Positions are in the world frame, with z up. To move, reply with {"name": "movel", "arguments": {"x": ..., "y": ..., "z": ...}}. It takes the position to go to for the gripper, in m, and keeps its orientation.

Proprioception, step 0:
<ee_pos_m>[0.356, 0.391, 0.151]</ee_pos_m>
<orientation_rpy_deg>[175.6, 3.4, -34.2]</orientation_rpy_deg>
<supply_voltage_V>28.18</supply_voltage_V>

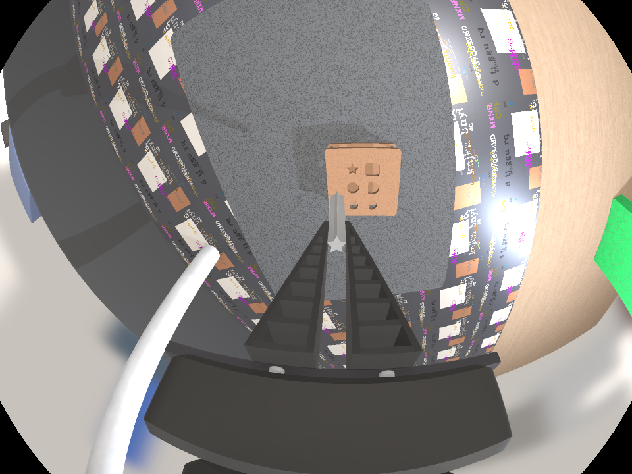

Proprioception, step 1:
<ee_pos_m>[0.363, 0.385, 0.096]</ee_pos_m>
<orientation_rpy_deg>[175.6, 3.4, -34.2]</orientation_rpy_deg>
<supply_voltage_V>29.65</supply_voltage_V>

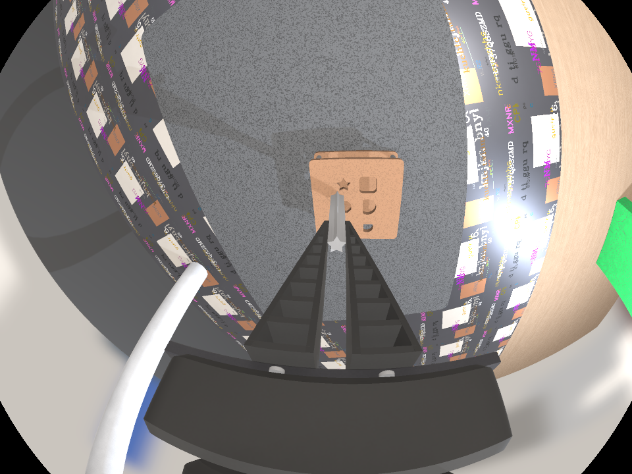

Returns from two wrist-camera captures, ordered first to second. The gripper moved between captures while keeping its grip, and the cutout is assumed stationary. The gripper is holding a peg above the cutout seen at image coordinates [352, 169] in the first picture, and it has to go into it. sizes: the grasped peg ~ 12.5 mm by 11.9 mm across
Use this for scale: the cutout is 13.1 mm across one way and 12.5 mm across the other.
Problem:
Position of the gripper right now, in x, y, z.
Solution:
[0.363, 0.385, 0.096]
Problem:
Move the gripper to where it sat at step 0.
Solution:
{"name": "movel", "arguments": {"x": 0.356, "y": 0.391, "z": 0.151}}
